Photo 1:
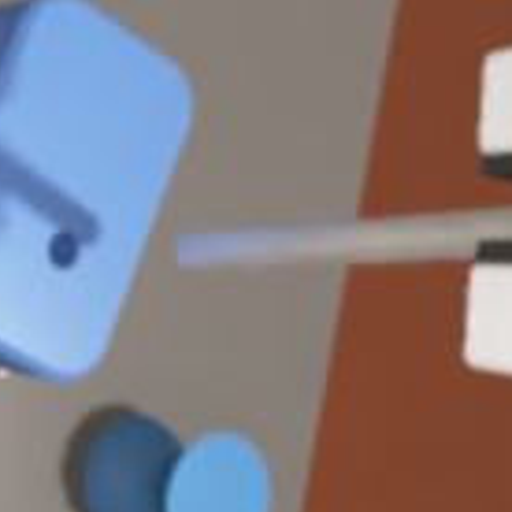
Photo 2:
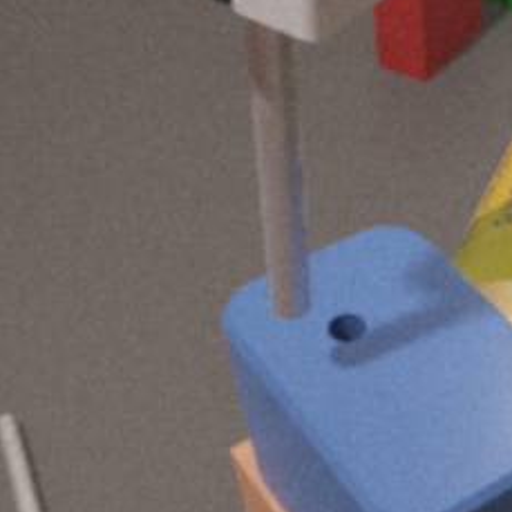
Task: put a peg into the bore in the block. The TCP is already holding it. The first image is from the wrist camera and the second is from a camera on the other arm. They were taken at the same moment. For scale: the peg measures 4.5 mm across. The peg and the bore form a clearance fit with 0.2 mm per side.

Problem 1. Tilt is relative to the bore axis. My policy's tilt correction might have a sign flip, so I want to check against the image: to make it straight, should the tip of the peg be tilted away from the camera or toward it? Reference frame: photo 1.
The tip should be tilted toward the camera.

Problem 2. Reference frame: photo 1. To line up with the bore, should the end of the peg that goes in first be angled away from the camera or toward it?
toward

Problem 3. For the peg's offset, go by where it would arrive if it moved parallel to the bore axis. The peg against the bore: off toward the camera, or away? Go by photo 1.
away

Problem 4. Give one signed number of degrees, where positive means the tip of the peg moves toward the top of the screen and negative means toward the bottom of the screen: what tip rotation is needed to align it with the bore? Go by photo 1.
3
